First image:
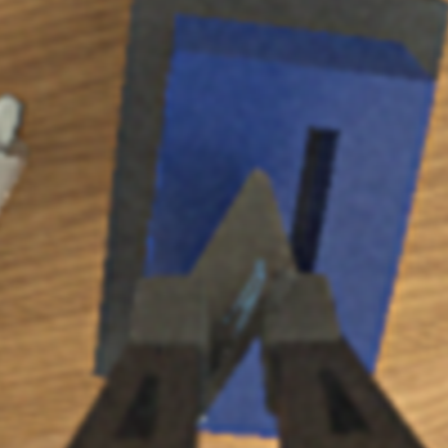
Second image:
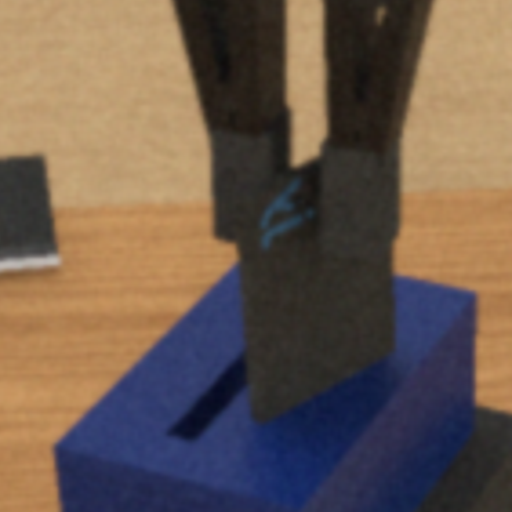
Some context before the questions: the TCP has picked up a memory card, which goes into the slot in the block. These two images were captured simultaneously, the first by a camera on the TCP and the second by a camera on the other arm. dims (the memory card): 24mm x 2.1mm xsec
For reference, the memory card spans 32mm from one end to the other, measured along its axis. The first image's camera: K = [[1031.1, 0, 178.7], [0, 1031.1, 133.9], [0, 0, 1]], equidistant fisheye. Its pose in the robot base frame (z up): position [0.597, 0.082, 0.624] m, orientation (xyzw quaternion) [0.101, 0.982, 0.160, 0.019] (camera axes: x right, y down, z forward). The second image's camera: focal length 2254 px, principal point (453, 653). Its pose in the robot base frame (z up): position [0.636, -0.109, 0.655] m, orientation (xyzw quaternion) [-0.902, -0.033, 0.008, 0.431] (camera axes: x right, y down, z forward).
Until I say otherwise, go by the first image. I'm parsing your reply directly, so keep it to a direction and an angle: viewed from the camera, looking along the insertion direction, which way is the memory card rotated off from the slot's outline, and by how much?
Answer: clockwise 22°
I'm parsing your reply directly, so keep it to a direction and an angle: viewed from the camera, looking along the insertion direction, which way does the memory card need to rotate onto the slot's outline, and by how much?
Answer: counterclockwise 22°
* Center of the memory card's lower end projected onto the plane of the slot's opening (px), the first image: (216, 242)
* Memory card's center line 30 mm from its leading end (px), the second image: (313, 177)
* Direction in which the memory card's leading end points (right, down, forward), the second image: [0.01, 0.77, 0.64]
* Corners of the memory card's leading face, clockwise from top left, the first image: (254, 166), (268, 174), (180, 317), (167, 310)
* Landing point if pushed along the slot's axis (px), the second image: (325, 388)
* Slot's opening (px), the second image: (227, 387)
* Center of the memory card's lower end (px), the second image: (325, 385)
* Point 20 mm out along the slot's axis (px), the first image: (327, 286)
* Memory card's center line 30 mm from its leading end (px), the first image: (230, 352)
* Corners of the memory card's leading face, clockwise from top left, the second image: (250, 419), (385, 346), (396, 351), (261, 426)
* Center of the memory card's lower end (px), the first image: (216, 244)
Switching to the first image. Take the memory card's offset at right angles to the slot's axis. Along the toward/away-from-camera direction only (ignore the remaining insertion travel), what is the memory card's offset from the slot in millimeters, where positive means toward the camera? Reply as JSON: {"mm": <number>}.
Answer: {"mm": -1.0}
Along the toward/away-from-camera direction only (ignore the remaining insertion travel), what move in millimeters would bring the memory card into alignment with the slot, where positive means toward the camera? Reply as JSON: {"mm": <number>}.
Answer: {"mm": 1.0}
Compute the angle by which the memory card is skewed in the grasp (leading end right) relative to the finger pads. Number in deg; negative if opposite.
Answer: -2
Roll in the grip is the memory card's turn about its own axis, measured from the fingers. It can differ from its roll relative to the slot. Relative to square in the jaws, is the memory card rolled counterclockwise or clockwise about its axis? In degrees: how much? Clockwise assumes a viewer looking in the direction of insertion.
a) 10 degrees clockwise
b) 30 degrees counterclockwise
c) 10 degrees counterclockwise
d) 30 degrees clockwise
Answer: d
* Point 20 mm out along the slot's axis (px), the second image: (219, 250)
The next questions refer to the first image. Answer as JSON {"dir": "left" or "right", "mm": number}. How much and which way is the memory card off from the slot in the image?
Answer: {"dir": "left", "mm": 12.8}
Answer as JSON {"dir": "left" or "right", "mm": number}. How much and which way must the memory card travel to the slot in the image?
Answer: {"dir": "right", "mm": 12.8}
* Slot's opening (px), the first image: (308, 219)
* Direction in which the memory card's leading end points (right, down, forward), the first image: [-0.02, -0.29, 0.96]
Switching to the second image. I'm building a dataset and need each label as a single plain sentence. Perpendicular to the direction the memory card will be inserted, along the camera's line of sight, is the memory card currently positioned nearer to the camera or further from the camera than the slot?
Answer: It is positioned nearer to the camera.
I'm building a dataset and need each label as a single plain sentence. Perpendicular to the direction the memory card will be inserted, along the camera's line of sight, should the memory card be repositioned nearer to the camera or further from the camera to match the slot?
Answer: It should be repositioned further from the camera.
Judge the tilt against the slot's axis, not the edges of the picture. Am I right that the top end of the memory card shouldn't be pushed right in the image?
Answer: No
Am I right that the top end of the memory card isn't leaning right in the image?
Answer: Yes
